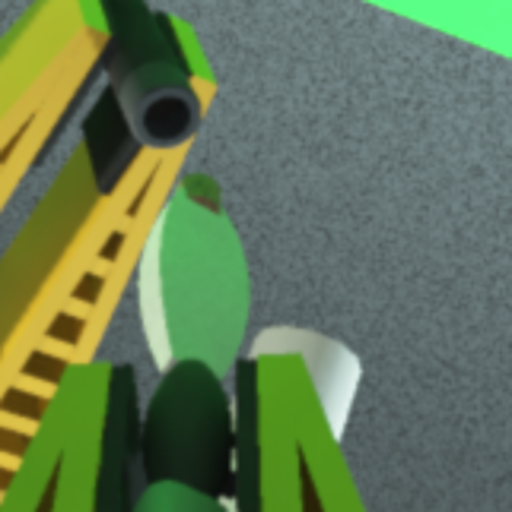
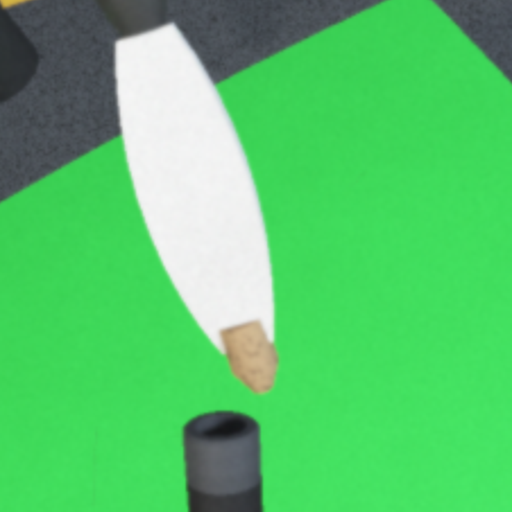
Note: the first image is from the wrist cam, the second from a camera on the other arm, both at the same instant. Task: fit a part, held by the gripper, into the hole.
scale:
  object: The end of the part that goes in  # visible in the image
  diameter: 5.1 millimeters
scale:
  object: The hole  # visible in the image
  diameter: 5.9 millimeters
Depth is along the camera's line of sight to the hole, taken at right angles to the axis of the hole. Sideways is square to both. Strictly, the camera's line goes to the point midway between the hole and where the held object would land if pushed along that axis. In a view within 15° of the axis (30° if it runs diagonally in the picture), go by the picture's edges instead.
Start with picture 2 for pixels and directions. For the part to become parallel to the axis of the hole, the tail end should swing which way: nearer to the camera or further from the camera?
further
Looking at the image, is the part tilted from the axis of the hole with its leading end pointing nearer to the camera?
no
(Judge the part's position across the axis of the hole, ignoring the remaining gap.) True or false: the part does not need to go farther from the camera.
False
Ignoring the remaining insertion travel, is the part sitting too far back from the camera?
No.
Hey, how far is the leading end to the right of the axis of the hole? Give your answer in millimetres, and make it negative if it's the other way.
5
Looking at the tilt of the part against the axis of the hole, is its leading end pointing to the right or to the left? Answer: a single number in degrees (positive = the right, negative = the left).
15.2
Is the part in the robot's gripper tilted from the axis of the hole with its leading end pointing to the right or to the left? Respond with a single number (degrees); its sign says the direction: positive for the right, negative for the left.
15.2
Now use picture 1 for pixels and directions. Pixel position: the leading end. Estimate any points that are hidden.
(198, 181)
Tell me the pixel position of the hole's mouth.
(167, 118)
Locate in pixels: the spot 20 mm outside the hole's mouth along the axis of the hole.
(210, 205)
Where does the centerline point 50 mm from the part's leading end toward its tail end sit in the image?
(188, 451)
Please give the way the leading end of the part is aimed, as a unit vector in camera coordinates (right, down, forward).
[-0.02, -0.42, 0.91]
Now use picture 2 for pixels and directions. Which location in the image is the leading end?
(263, 388)
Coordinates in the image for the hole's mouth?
(220, 425)
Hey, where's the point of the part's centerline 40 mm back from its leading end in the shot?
(141, 21)
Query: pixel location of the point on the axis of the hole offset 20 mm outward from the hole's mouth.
(212, 251)
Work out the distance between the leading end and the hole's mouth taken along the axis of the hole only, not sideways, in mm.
6 mm
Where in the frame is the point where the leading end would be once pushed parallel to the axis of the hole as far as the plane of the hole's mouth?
(264, 438)
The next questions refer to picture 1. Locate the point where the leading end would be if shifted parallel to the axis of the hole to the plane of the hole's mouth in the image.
(186, 156)
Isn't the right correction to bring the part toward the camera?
Yes
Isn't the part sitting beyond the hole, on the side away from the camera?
Yes
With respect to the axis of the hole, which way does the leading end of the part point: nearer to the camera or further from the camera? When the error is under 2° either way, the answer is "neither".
further
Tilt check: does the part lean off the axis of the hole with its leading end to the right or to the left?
right
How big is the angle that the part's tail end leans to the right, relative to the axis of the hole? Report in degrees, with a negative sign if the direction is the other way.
-12.9
